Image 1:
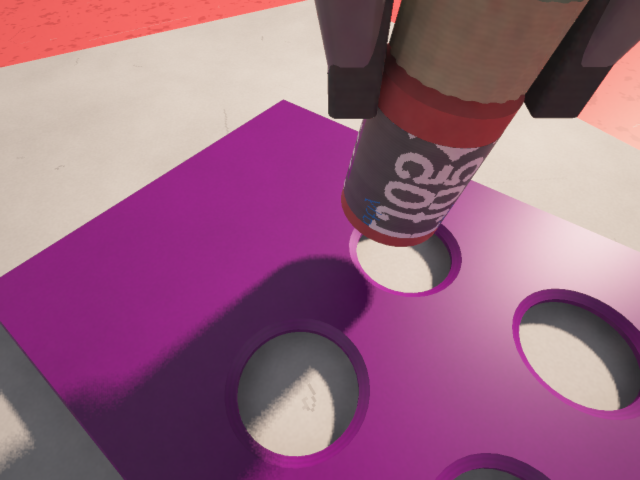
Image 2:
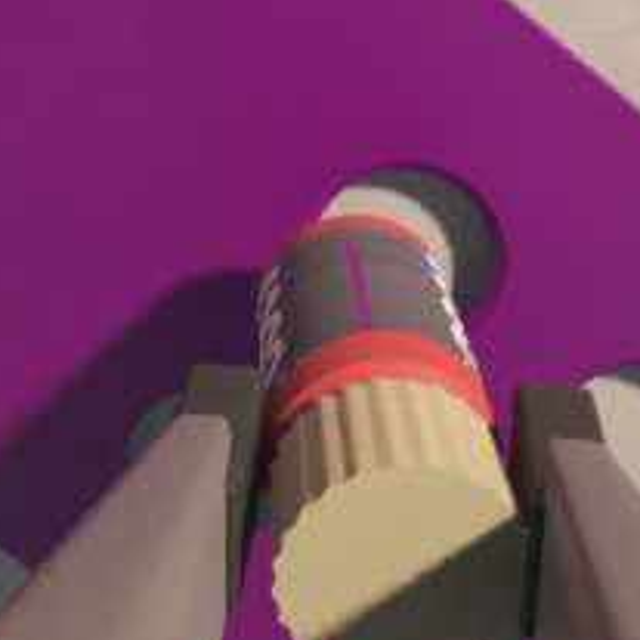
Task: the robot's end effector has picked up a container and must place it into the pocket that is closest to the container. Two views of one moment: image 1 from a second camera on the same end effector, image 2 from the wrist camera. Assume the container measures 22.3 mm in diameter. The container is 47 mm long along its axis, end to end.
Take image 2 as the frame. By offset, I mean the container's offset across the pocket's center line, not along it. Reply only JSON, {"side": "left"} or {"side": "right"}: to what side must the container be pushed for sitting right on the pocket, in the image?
{"side": "right"}

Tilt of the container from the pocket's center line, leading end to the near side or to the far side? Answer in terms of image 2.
Near side

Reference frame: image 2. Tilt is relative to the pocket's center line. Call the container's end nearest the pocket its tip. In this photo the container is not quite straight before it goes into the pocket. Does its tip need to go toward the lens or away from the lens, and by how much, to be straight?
Away from the lens, 4°

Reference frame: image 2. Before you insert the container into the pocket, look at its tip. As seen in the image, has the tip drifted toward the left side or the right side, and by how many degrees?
The left side, 8 degrees
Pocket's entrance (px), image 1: [404, 248]
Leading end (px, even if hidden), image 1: [387, 210]
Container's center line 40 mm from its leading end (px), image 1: [475, 24]
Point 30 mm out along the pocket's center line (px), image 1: [433, 149]
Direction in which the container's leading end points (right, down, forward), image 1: [-0.14, 0.57, 0.81]
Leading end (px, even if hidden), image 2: [350, 292]
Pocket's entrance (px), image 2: [401, 261]
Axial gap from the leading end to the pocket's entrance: 12.7 mm
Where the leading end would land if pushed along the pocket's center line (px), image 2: [355, 252]
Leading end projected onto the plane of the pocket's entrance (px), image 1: [380, 245]

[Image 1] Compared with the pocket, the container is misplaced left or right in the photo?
Left

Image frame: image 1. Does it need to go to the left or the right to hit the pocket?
right

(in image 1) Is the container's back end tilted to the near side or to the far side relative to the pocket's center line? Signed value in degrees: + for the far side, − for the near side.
-2

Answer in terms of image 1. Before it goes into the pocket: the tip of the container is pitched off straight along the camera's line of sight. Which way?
Away from the lens
